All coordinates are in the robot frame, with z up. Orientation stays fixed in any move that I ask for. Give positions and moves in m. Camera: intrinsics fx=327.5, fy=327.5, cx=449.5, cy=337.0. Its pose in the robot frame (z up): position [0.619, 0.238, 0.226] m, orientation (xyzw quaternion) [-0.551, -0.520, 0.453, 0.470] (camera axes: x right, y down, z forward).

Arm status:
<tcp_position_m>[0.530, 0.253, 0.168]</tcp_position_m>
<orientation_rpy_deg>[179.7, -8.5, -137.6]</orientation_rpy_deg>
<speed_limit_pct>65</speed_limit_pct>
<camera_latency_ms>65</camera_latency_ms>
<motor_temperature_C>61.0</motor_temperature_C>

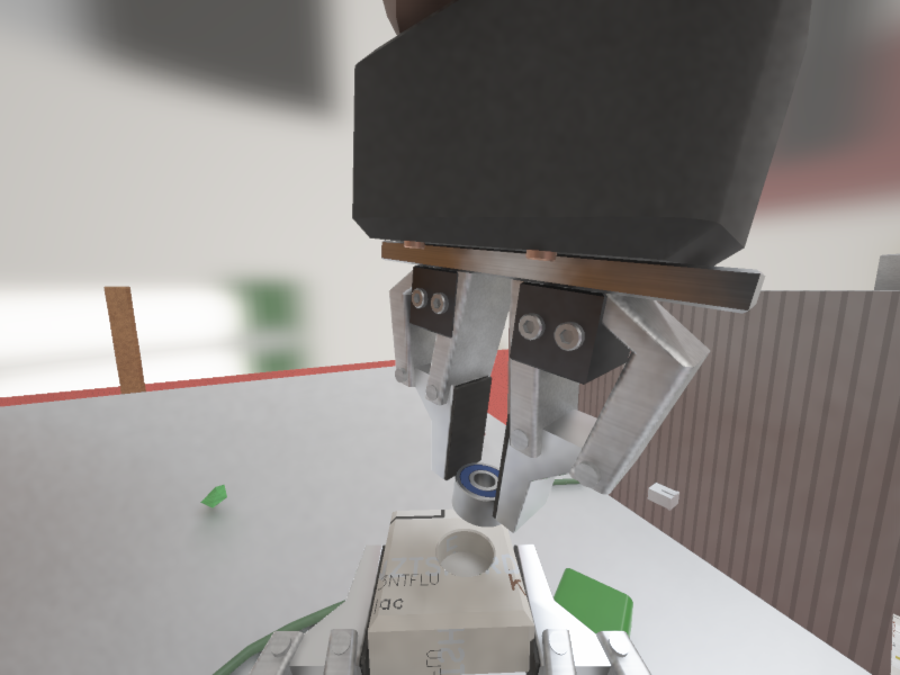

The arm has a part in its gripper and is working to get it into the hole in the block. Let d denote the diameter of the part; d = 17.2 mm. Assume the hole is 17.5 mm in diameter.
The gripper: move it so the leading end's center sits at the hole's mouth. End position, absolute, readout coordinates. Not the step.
[0.528, 0.249, 0.151]

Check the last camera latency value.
65 ms
